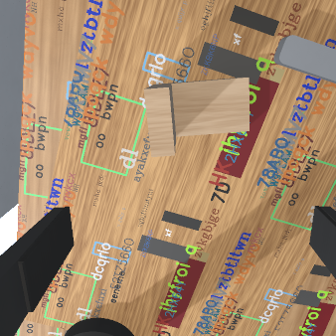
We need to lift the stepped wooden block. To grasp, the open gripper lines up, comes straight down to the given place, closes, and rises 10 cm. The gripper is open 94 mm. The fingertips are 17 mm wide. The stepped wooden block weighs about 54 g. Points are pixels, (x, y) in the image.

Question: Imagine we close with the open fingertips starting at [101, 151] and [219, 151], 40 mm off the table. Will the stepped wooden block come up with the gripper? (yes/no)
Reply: yes
